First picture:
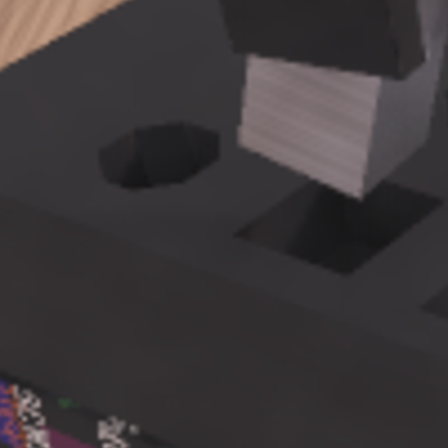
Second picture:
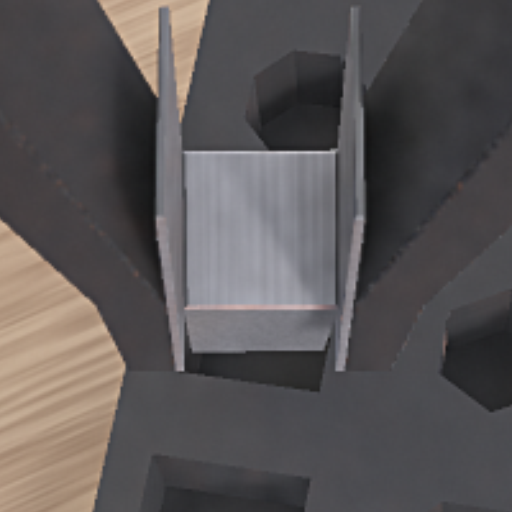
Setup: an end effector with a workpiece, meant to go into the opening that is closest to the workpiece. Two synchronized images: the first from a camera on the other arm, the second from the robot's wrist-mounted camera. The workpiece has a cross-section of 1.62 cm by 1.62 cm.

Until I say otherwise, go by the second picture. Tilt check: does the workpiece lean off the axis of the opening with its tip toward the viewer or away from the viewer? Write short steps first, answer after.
Tip at (256, 285)
20 mm back along its center line: (259, 249)
If it were straight, that would be at (241, 199)
The difference has a component of 48.7 px toward the viewer
At about 8.19 px/mm, that's 48.7 / 8.19 = 5.9 mm
Its back end leans asin(5.9 / 20) = 17° that way, so its tip points away from the viewer
=> Away

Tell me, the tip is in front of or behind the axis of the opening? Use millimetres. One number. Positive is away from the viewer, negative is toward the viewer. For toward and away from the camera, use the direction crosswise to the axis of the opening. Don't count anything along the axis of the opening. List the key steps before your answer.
The second picture: tip at (256, 285), opening at (262, 316)
The first picture: tip at (334, 145), opening at (340, 217)
Let g be the gap along the axis, d the offset away from the second picture's camera, and s the offset to the right in the second picture
s ≈ 0.0 mm
In the second picture it looks 3.8 mm out along the axis: 0.45 g + 0.89 d = 3.8
In the first picture it looks 8.7 mm out along the axis: 0.84 g + 0.24 d + 0.48 s = 8.7
Solving: g = 10.7 mm, d = -1.1 mm
=> -1.1

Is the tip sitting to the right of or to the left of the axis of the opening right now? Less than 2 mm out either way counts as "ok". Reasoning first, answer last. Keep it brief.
Tip at (256, 285), opening at (262, 316)
Gap along the axis ≈ 10.7 mm
Pushed straight in, it lands at (264, 324)
Its miss has a component of 0.3 px to the right
Scale that way ≈ 7.65 px/mm
Offset = 0.3 / 7.65 = 0.0 mm
=> ok

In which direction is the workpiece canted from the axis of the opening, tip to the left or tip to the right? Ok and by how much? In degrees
Left, 3°

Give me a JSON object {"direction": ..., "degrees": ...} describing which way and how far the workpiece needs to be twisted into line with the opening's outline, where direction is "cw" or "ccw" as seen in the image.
{"direction": "cw", "degrees": 11}
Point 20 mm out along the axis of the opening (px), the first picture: (310, 77)
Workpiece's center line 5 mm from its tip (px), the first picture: (339, 111)
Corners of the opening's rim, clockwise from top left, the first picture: (231, 235), (334, 163), (446, 200), (347, 276)
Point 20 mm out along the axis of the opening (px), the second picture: (248, 238)
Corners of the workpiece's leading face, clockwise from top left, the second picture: (193, 222), (318, 221), (319, 347), (195, 348)
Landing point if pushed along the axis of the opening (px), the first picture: (349, 218)

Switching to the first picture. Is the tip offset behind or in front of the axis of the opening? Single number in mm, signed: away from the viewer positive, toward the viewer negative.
-0.5

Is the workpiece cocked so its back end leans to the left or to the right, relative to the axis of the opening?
Right

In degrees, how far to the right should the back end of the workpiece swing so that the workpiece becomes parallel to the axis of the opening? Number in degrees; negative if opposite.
-17
